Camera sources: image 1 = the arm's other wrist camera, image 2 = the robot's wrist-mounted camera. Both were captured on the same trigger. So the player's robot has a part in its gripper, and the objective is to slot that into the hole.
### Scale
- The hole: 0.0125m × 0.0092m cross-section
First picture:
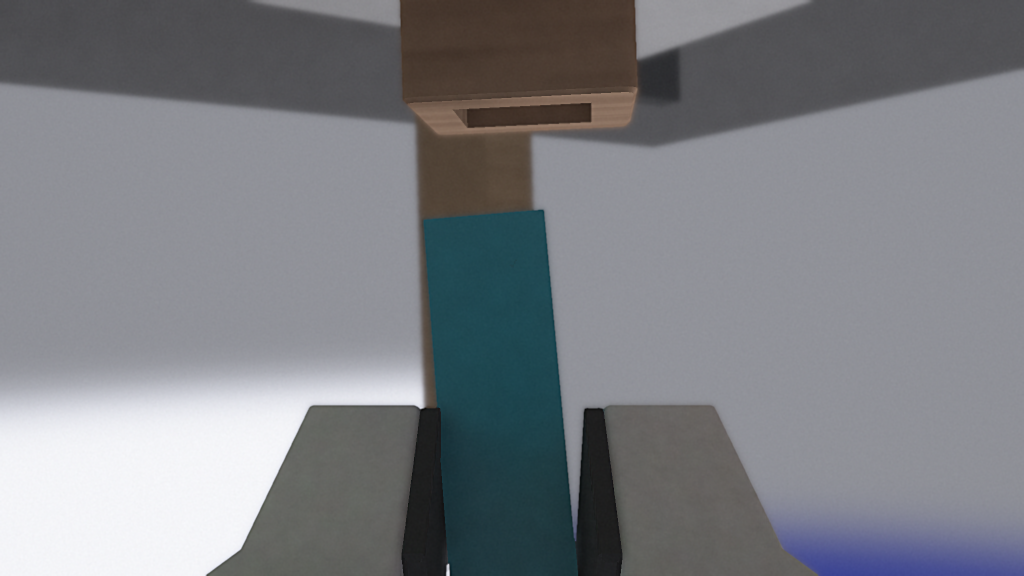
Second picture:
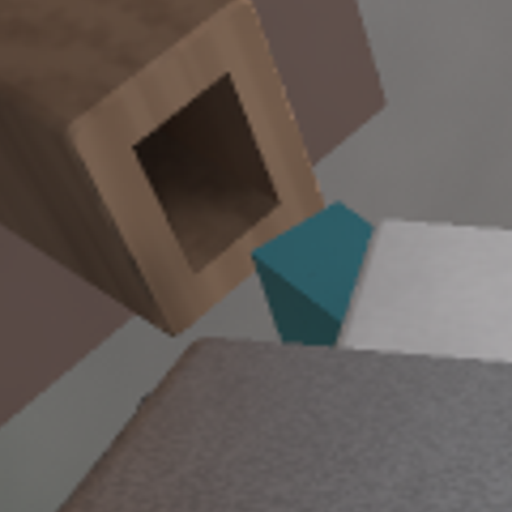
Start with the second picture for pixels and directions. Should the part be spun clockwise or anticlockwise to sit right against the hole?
anticlockwise
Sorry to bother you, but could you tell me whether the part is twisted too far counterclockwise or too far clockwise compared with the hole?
Clockwise
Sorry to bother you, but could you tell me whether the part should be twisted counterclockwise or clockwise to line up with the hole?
Counterclockwise
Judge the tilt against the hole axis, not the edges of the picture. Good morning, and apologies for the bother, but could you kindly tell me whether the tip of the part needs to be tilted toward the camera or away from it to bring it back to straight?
Toward
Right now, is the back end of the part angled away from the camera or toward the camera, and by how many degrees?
Toward the camera, 6 degrees
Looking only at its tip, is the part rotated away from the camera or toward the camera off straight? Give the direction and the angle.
Away from the camera, 6°
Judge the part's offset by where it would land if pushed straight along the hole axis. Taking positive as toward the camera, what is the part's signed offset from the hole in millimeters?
-3.1 mm
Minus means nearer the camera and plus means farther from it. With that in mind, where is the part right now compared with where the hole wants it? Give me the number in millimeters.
+3.1 mm
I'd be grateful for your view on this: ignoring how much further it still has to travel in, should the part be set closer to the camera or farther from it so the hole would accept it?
closer
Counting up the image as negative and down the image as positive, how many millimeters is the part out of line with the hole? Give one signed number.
+2.8 mm
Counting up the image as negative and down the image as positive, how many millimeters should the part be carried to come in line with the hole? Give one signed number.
-2.8 mm
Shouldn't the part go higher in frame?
Yes
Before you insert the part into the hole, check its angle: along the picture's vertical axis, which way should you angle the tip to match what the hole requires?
Down
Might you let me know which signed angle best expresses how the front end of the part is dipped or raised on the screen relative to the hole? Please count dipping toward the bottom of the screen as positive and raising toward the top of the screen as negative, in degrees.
-4°
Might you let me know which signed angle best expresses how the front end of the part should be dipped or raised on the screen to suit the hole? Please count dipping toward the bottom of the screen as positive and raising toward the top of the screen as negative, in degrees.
+4°
